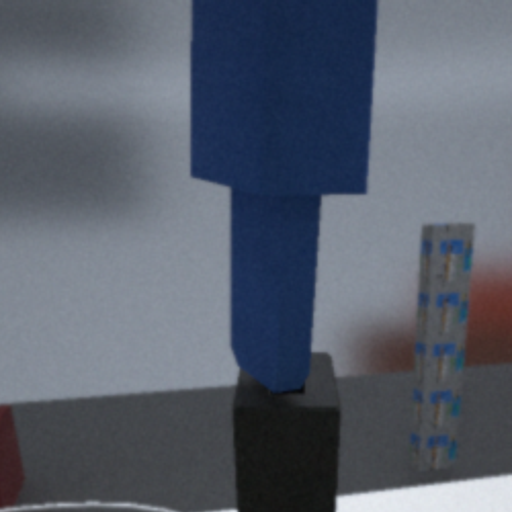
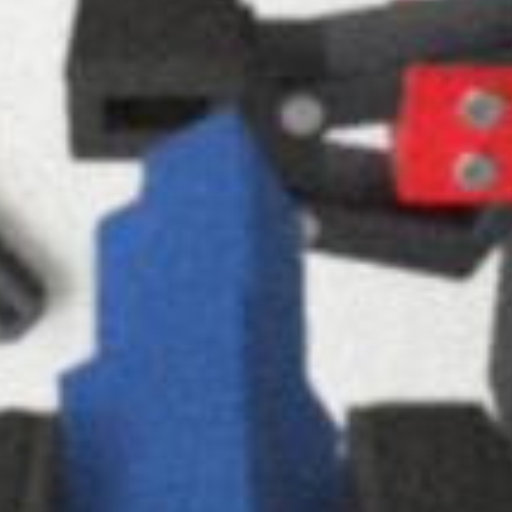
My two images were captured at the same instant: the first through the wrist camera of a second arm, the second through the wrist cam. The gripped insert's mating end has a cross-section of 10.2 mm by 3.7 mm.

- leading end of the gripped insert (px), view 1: (267, 376)
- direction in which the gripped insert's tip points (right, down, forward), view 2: [-0.03, -0.50, 0.87]
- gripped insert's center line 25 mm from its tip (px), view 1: (276, 88)
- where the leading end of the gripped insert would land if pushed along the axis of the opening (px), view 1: (268, 389)
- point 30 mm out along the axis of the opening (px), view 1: (286, 40)

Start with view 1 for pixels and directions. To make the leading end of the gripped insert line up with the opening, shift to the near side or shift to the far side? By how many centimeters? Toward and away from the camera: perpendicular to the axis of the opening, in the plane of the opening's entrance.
far side, 0.4 cm
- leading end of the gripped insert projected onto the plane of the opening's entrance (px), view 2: (197, 131)
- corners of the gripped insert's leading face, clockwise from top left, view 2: (152, 146), (227, 106), (243, 131), (168, 170)
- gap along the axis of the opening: 0.1 cm
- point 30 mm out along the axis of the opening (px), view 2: (148, 284)

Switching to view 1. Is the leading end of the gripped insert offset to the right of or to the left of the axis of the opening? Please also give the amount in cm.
left, 0.2 cm

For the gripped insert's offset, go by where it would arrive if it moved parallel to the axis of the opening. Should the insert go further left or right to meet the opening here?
right
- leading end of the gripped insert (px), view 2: (197, 138)
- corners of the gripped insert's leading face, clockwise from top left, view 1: (237, 365), (262, 362), (300, 388), (274, 392)
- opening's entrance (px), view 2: (156, 114)

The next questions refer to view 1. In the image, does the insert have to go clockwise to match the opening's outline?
Yes.

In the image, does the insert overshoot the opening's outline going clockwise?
No.
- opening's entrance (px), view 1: (286, 376)
